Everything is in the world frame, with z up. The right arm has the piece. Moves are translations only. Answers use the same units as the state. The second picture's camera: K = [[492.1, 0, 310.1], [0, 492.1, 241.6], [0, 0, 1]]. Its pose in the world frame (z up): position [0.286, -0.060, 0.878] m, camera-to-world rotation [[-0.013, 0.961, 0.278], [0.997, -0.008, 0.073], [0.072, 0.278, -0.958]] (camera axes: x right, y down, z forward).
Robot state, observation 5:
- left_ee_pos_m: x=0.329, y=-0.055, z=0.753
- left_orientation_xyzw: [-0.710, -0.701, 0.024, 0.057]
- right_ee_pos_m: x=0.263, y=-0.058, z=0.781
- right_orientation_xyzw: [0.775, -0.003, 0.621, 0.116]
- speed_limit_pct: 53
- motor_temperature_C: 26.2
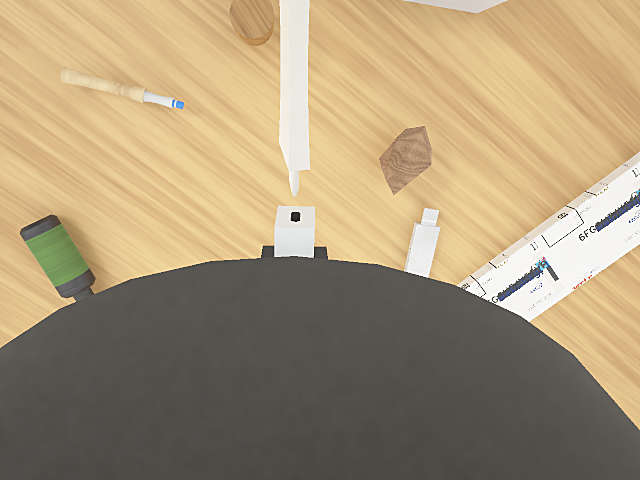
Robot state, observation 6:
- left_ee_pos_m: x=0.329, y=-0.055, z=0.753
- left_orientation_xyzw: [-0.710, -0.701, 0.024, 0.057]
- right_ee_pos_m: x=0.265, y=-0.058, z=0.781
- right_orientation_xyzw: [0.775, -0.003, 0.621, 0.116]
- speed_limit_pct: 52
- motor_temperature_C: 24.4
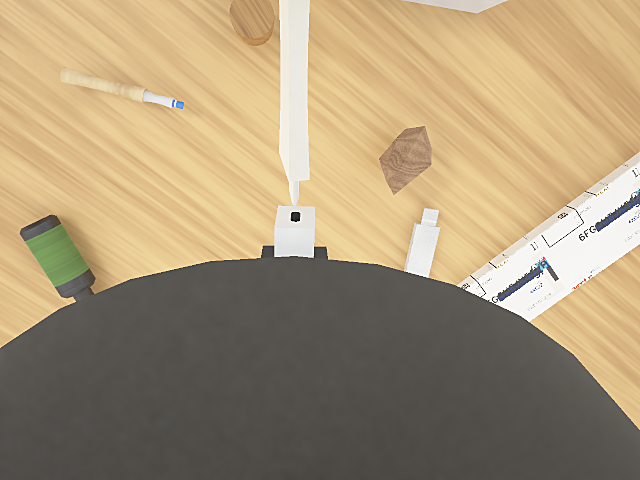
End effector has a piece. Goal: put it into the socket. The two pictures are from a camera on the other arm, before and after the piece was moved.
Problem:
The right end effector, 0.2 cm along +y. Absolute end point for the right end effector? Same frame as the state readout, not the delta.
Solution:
x=0.265, y=-0.056, z=0.781

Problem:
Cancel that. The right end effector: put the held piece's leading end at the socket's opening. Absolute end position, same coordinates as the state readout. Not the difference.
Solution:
x=0.269, y=-0.057, z=0.777
